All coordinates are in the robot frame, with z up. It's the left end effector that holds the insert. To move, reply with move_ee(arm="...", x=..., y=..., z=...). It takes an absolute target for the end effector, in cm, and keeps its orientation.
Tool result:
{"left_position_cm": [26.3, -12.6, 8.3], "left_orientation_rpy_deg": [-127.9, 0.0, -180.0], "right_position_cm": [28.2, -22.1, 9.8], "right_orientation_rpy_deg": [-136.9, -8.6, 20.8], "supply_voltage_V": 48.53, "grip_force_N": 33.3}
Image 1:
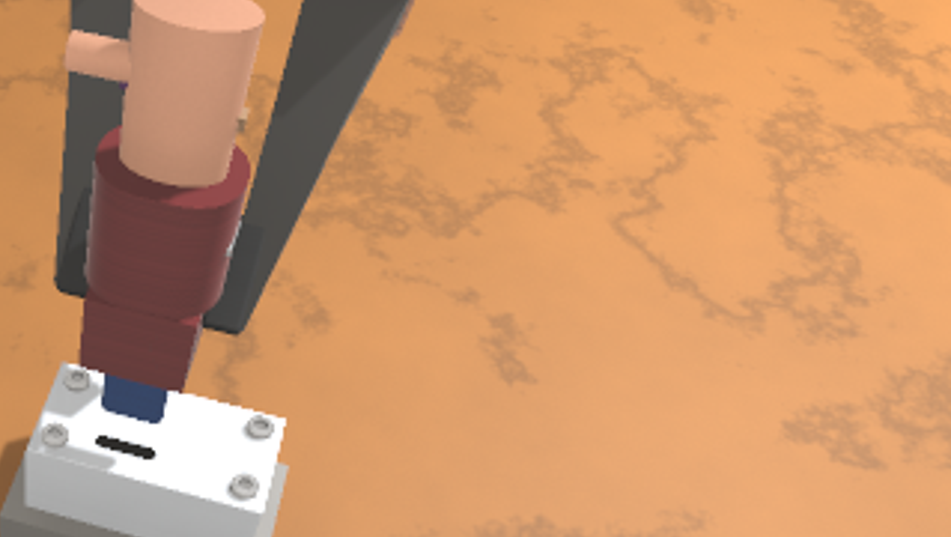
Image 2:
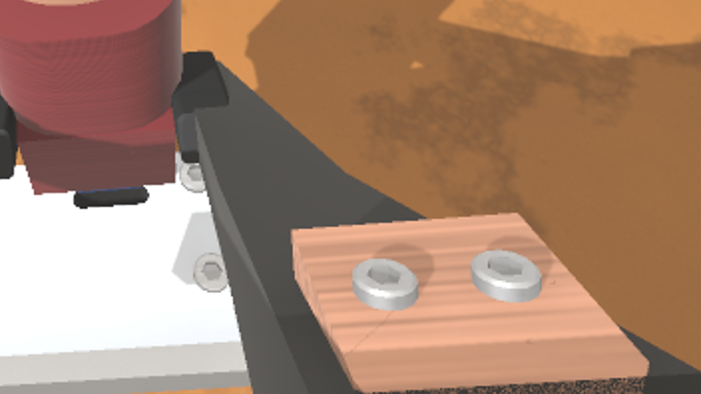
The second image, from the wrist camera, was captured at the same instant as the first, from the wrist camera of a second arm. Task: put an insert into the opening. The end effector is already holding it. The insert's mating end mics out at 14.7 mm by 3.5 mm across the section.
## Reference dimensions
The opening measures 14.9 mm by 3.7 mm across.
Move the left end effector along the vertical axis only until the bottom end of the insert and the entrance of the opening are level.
move_ee(arm="left", x=26.3, y=-12.6, z=7.2)
